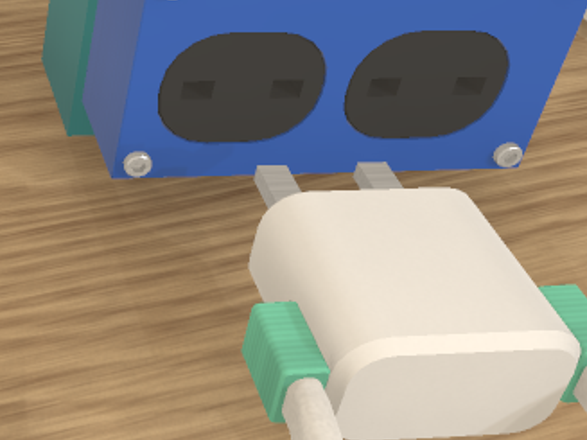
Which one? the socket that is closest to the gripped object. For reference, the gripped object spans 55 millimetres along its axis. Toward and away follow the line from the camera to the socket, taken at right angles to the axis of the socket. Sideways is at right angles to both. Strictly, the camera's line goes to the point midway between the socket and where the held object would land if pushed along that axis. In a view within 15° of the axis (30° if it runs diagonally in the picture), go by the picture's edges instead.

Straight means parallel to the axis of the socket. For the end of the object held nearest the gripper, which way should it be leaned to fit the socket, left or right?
right

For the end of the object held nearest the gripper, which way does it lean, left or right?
left

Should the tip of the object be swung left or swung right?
It should be swung left.

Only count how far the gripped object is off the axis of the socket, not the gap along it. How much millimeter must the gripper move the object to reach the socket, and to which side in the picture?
5.1 mm to the left

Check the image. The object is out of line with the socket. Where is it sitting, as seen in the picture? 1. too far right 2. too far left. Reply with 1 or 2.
1

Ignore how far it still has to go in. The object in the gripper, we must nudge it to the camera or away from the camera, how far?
To the camera, 3.9 mm.

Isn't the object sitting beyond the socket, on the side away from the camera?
Yes

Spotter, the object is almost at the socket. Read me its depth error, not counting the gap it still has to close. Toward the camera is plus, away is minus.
-3.9 mm
